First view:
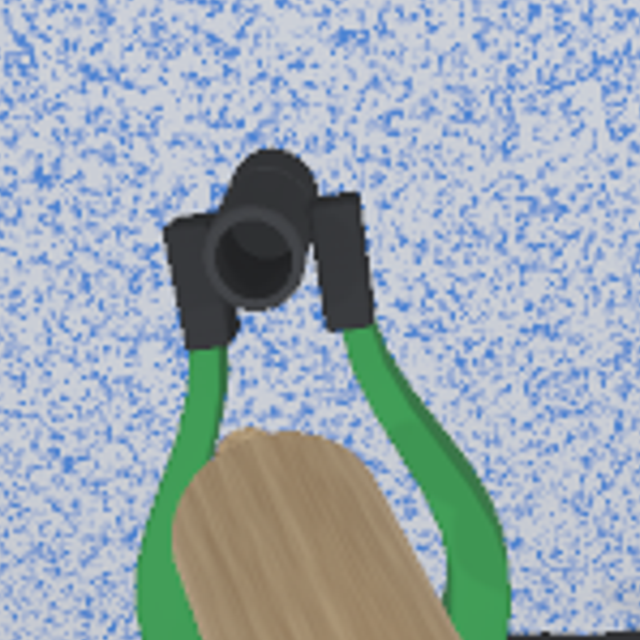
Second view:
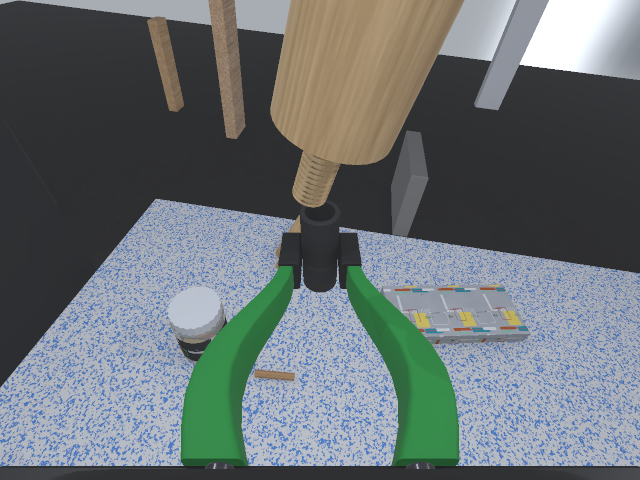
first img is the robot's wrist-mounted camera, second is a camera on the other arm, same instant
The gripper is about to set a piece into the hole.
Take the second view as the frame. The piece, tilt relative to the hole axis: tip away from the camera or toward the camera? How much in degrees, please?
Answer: away, 6 deg
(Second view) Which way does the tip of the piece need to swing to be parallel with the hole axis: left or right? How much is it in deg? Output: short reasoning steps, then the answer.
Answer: Tip at [309, 195]
30 mm back along its center line: [343, 91]
If it were straight, that would be at [305, 80]
The difference has a component of 37.7 px right
At about 4.79 px/mm, that's 37.7 / 4.79 = 7.9 mm
Its rear end leans asin(7.9 / 30) = 15° that way, so its tip points left
So: right, 15 deg
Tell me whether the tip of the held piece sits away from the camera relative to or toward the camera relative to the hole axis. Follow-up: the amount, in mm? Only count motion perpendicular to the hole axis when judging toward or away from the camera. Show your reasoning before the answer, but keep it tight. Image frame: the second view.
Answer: The second view: tip at [309, 195], hole at [319, 211]
The first view: tip at [247, 458], hole at [253, 260]
Let g be the gap along the axis, d the offset away from the second view's camera, and s the offset to the right in the second view
s ≈ -3.3 mm
In the second view it looks 4.4 mm out along the axis: 0.77 g + 0.64 d + 0.01 s = 4.4
In the first view it looks 25.3 mm out along the axis: 0.27 g - 0.83 d - 0.48 s = 25.3
Solving: g = 23.2 mm, d = -21.0 mm
So: toward, 21.0 mm
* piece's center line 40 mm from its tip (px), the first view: [310, 601]
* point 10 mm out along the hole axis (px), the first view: [247, 279]
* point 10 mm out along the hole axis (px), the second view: [319, 189]
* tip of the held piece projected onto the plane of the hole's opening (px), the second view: [310, 252]
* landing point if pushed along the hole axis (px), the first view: [260, 400]
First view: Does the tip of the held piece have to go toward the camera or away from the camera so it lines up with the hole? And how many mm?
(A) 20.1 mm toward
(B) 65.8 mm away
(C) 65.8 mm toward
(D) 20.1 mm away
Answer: A
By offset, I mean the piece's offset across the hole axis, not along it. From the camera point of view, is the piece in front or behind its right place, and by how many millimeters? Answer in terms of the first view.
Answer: Behind, 20.1 mm
